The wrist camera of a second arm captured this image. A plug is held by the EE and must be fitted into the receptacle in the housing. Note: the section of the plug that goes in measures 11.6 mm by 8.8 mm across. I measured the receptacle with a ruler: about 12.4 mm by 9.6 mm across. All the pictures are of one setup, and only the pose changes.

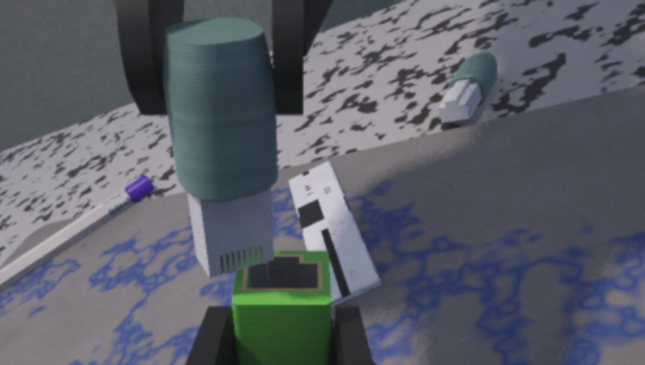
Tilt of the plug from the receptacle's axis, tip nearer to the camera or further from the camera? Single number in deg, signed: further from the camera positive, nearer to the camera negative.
0
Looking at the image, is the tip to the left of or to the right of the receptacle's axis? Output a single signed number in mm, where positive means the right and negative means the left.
-8.0
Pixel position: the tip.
(235, 259)

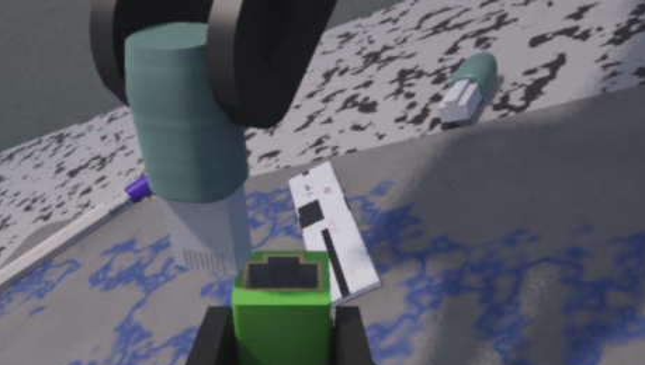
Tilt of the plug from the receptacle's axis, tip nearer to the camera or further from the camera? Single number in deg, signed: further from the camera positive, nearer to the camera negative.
0
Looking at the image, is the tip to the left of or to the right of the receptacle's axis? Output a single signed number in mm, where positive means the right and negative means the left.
-11.6
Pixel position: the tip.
(214, 260)

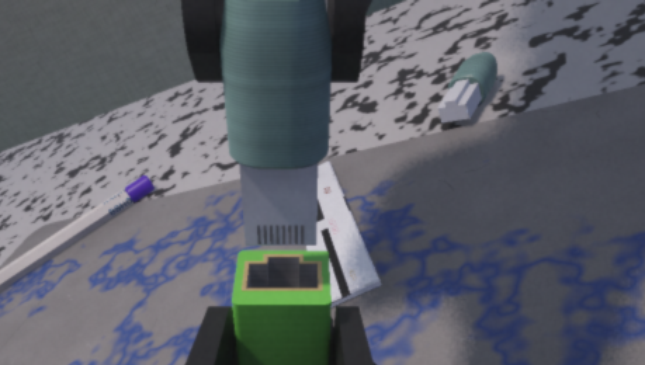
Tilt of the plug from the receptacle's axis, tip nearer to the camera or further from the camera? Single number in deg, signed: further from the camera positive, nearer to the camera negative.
0
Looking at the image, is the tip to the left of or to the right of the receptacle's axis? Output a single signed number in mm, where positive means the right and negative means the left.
0.0
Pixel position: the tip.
(281, 235)

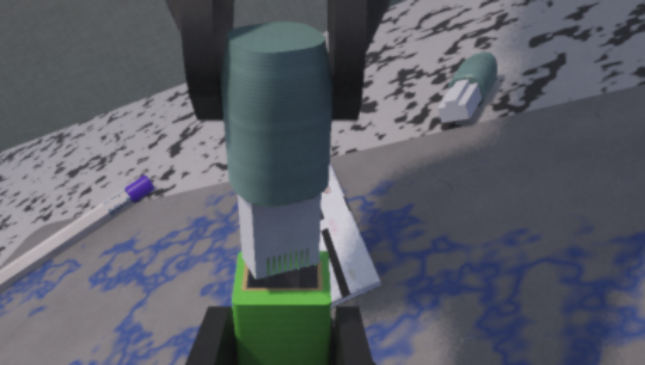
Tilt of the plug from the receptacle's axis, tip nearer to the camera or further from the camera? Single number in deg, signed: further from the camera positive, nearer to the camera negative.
2
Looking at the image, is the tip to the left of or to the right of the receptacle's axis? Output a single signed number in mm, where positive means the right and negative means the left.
-0.3
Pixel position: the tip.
(280, 261)

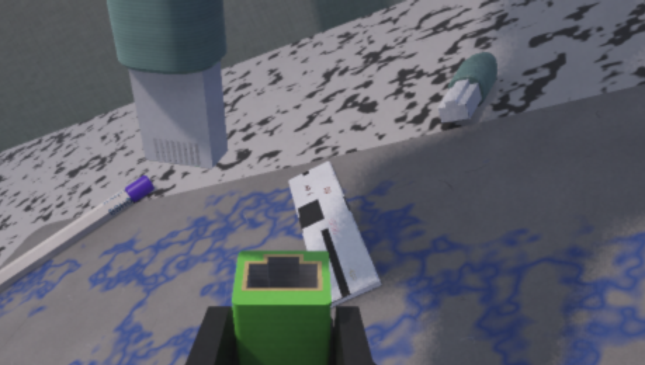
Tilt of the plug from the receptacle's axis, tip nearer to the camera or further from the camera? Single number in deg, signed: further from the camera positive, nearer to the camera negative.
0
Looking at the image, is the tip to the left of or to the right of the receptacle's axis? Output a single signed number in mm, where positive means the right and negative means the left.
-14.3
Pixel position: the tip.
(187, 156)

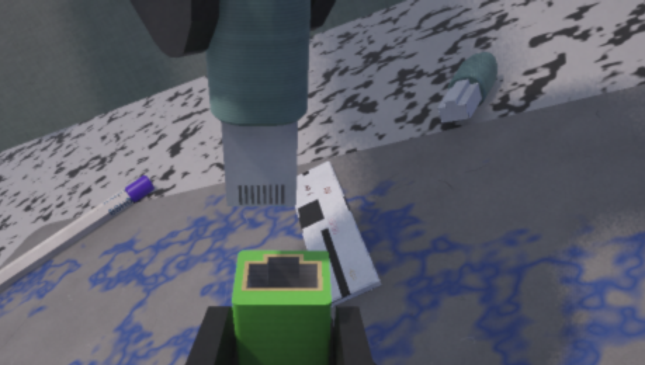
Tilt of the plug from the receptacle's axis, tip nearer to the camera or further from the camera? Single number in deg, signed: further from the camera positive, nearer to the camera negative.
0
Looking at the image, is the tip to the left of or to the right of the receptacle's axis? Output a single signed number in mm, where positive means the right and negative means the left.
-3.1
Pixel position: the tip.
(261, 197)

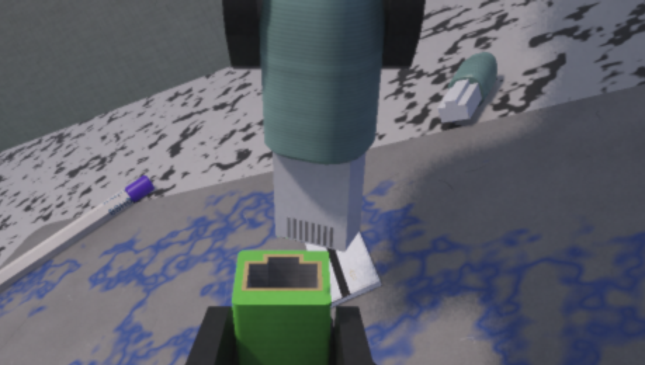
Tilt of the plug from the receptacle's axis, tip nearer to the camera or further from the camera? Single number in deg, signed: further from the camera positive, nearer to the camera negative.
0
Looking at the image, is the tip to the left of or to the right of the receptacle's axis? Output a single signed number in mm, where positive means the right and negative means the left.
5.9
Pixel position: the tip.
(317, 234)

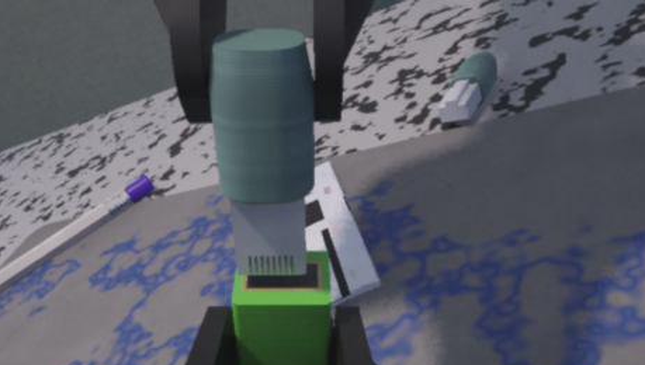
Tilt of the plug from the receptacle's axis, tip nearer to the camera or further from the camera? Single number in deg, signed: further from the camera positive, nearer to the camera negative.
-2
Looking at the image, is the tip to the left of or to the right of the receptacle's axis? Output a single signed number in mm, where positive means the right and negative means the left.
-1.7
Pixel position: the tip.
(272, 265)
